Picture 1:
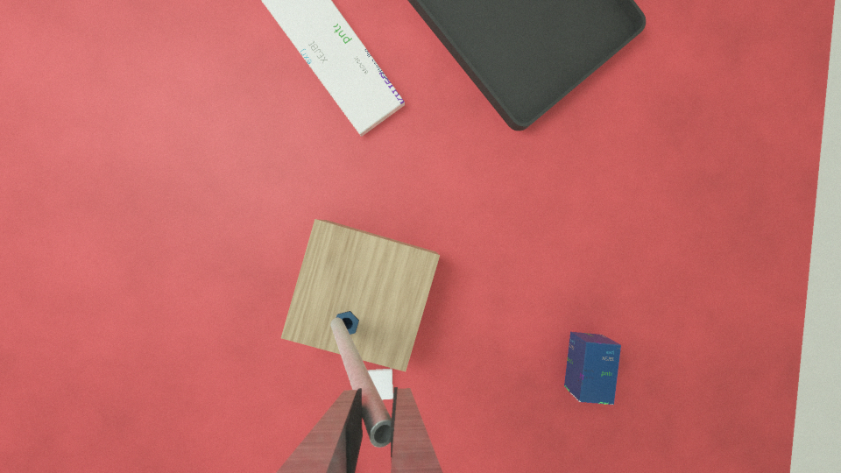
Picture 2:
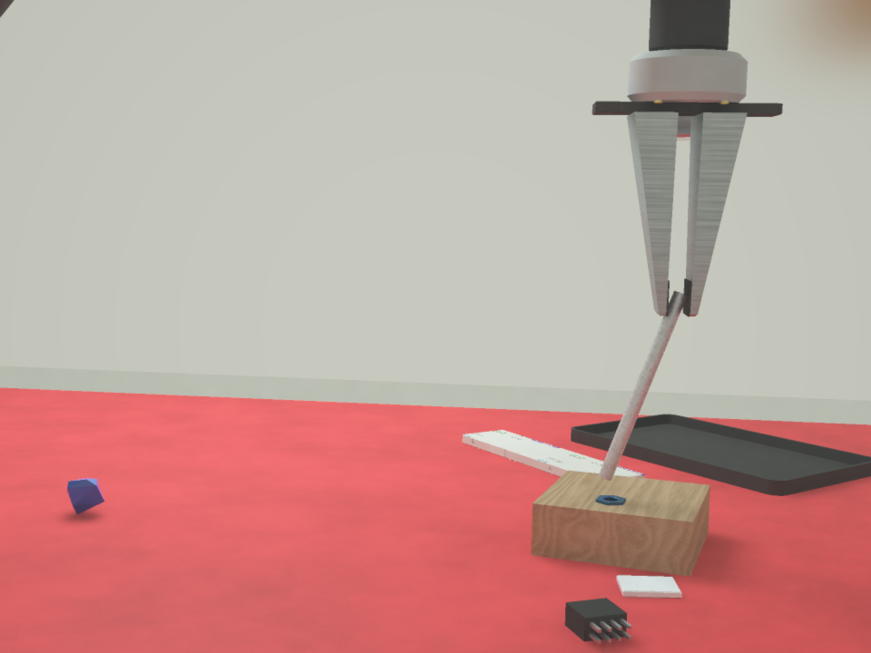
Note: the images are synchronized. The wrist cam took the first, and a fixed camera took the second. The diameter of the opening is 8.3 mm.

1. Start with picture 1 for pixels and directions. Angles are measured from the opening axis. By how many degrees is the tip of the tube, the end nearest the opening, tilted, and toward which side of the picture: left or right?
19.8° to the left

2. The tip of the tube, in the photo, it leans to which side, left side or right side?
left
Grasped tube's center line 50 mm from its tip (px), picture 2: (638,397)
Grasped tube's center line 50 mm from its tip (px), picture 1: (349,353)
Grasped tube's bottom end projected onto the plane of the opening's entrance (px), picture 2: (604,496)
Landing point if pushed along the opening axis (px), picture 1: (340,318)
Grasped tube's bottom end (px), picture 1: (337,323)
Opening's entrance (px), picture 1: (346,324)
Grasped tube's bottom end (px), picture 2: (604,477)
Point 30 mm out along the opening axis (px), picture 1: (335,340)

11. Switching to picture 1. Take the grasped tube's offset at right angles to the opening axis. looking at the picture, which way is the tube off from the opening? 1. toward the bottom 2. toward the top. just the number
2
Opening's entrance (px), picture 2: (610,498)

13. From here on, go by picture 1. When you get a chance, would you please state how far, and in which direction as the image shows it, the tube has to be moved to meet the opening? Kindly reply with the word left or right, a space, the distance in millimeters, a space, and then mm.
right 3.5 mm

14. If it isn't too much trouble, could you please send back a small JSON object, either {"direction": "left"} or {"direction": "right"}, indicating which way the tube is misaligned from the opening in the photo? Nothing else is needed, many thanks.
{"direction": "left"}

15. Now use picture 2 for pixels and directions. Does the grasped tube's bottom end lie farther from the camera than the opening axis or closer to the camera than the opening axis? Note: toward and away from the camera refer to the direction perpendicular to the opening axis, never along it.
Farther
